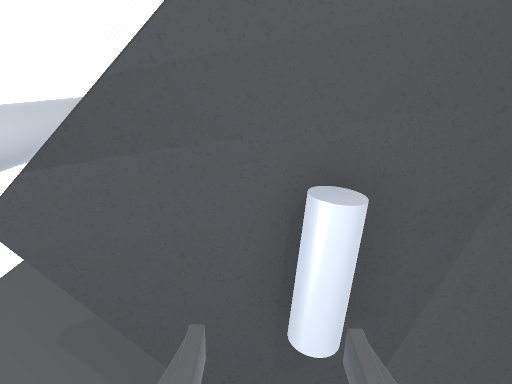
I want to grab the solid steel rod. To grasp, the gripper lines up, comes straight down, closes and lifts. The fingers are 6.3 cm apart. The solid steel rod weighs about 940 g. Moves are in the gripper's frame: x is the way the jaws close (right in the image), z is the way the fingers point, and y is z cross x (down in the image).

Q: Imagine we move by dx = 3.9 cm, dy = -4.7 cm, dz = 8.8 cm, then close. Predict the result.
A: It swings in the fingers, since they grip too far from its center of mass.

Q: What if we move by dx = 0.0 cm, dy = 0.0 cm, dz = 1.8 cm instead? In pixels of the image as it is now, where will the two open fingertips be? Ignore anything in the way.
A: (210, 315) and (336, 319)
